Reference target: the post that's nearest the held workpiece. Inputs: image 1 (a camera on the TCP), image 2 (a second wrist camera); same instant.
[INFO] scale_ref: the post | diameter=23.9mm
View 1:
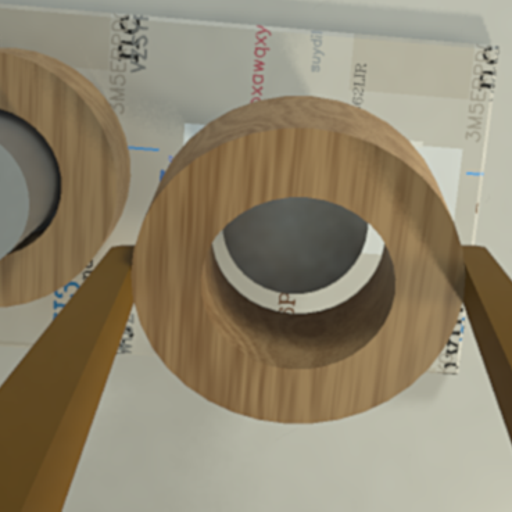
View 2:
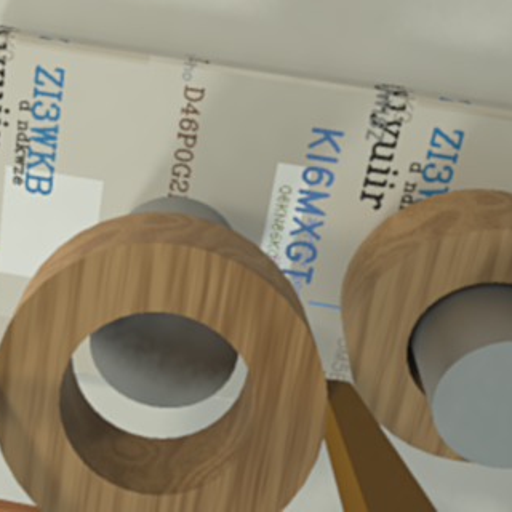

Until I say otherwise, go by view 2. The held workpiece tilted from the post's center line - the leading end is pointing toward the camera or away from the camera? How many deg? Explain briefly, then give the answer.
If it were straight, the held workpiece would be seen about 35° from end-on
It's seen about 24° from end-on
Its back end leans 35 - 24 = 11° toward the camera, so its leading end points away from the camera
Answer: Away, 11°
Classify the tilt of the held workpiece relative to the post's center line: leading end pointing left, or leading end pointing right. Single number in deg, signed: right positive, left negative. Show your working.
Leading end at (159, 356)
10 mm back along its center line: (157, 385)
If it were straight, that would be at (154, 396)
The difference has a component of 2.1 px right
At about 6.94 px/mm, that's 2.1 / 6.94 = 0.3 mm
Its back end leans asin(0.3 / 10) = 2° that way, so its leading end points left
Answer: -2
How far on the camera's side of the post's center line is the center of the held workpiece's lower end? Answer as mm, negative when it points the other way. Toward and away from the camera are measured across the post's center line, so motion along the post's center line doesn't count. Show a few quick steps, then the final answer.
View 2: leading end at (159, 356), post at (163, 346)
View 1: leading end at (298, 237), post at (295, 224)
Let g be the gap along the axis, d the offset away from view 2's camera, and s the offset to the right in view 2
s ≈ -0.3 mm
In view 2 it looks 1.7 mm out along the axis: 0.56 g + 0.83 d = 1.7
In view 1 it looks 2.2 mm out along the axis: 0.24 g - 0.95 d - 0.21 s = 2.2
Solving: g = 4.6 mm, d = -1.1 mm
Answer: +1.1
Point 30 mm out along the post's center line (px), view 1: (304, 280)
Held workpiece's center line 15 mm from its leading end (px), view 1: (298, 283)
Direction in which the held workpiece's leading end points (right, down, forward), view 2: [0.07, -0.18, 0.98]
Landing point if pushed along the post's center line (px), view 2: (162, 340)
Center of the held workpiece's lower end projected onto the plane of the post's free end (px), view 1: (297, 230)
